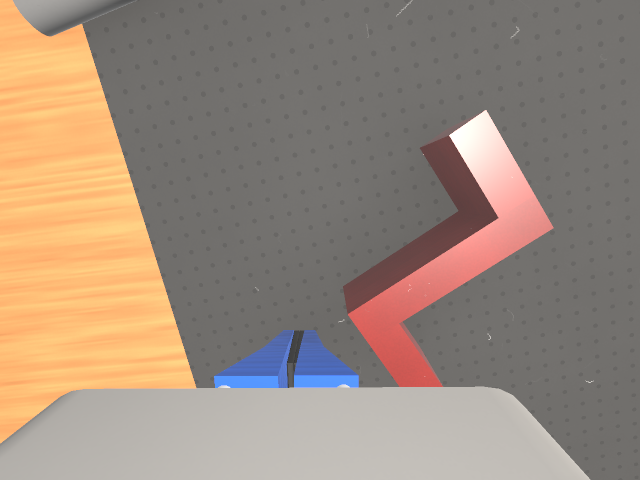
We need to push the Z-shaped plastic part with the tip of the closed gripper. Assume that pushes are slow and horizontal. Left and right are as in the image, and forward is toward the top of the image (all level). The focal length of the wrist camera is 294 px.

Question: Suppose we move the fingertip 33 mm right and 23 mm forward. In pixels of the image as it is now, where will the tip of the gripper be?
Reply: (375, 298)

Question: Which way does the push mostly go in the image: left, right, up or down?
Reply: right

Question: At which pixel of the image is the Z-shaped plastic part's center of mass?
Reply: (431, 261)

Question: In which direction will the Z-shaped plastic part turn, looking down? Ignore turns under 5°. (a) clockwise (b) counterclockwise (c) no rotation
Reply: c

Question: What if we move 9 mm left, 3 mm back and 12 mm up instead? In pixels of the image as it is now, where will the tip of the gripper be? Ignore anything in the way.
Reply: (275, 367)
